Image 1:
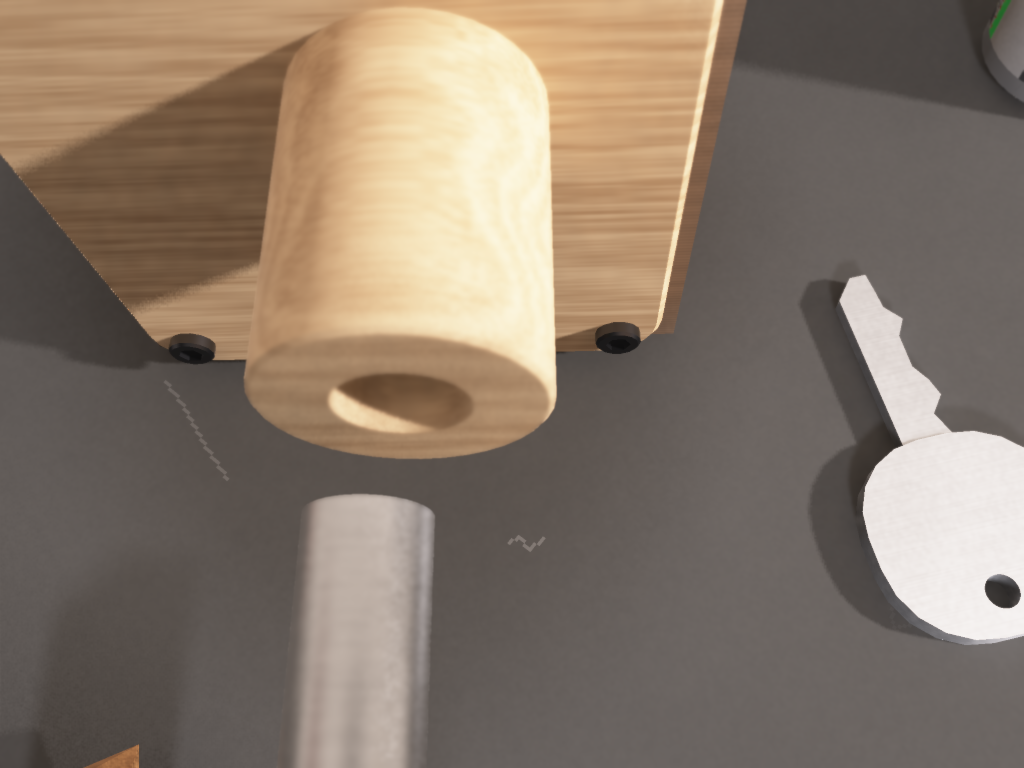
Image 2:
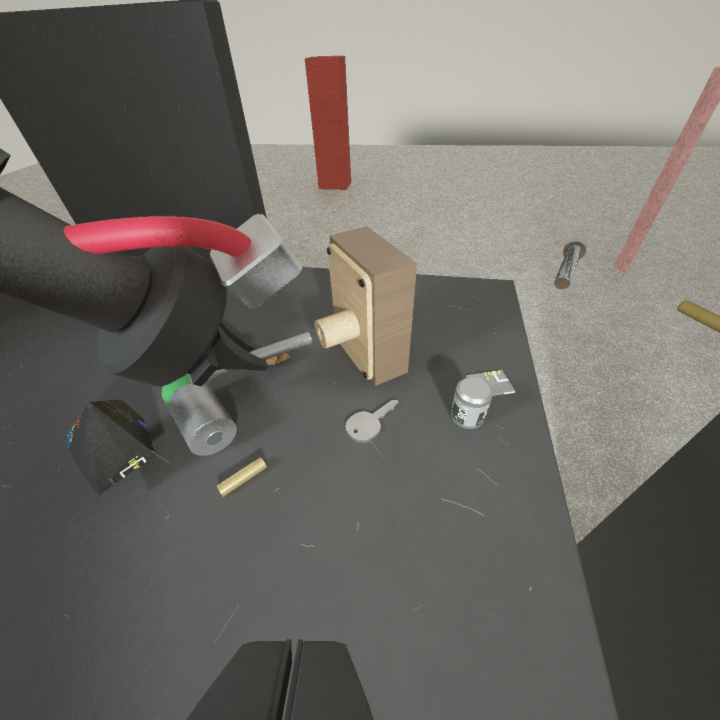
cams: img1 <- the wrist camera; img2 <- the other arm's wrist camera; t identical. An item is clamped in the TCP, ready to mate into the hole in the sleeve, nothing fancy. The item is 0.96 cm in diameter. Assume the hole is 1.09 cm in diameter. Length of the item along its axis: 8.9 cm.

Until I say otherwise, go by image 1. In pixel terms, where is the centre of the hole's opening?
(402, 405)
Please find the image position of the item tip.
(368, 516)
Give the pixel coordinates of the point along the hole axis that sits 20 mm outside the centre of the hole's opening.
(387, 680)
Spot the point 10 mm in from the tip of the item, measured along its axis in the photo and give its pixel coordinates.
(359, 656)
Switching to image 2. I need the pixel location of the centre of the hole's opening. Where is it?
(320, 334)
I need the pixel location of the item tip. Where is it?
(309, 337)
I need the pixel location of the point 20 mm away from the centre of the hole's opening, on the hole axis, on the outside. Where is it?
(296, 343)
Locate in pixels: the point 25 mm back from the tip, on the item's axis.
(278, 348)
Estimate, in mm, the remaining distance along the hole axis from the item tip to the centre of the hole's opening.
8 mm
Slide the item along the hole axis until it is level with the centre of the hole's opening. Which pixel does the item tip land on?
(319, 334)
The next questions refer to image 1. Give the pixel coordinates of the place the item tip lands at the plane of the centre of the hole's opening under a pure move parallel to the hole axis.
(375, 413)
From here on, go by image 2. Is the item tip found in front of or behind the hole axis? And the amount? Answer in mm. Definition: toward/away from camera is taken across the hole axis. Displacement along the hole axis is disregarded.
3 mm behind
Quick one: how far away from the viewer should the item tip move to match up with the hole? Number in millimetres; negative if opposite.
-3
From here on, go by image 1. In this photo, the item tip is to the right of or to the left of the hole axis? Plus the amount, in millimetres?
2 mm left
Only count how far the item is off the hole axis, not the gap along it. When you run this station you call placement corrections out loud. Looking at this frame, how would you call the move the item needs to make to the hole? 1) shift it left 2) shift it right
2
